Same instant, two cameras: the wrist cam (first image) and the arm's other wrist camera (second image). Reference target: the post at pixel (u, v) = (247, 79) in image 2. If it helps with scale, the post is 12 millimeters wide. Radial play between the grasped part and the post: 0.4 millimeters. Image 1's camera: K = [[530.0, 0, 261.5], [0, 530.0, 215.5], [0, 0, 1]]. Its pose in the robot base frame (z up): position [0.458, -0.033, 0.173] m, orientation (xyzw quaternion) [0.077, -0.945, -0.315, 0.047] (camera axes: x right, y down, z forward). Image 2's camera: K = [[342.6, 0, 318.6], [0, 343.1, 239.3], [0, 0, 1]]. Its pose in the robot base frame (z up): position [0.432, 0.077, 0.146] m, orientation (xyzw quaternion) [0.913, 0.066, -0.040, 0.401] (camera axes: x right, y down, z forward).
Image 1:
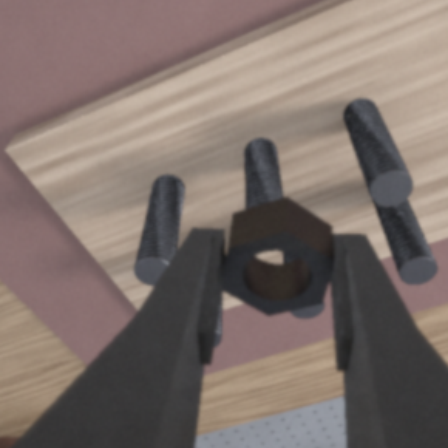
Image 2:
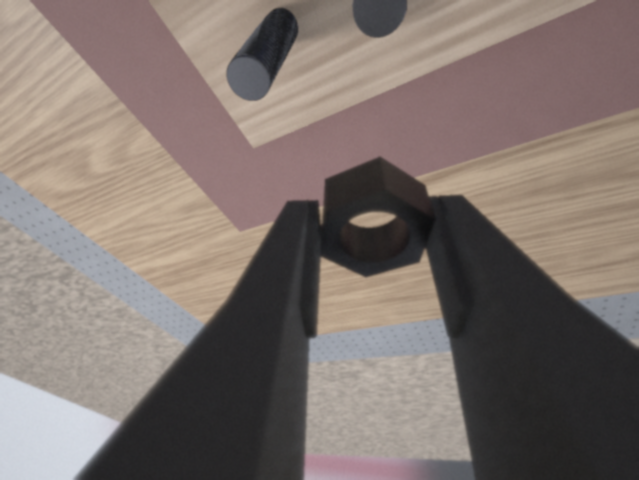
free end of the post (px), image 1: (391, 189)
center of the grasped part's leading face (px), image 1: (278, 239)
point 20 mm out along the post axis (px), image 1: (412, 238)
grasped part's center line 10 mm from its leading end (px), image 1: (277, 276)
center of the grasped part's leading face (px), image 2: (370, 203)
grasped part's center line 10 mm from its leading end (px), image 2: (374, 238)
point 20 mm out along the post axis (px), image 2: (223, 117)
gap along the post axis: 34 mm
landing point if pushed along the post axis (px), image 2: (373, 121)
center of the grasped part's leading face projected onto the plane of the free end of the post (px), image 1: (269, 152)
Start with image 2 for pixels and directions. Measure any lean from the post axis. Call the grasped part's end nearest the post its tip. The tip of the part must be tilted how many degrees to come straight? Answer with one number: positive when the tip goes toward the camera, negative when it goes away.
+4°
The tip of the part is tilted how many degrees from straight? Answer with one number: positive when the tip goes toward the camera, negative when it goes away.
-4°
